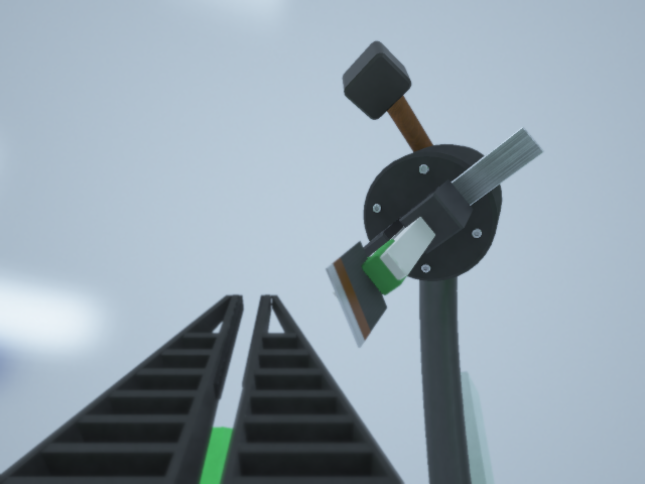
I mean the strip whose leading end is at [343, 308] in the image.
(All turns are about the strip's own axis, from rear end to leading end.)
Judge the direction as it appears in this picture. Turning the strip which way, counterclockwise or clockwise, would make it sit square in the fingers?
counterclockwise
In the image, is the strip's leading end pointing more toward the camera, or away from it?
toward
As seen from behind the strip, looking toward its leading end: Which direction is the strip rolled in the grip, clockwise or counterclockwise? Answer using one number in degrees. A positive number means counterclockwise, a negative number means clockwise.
+19
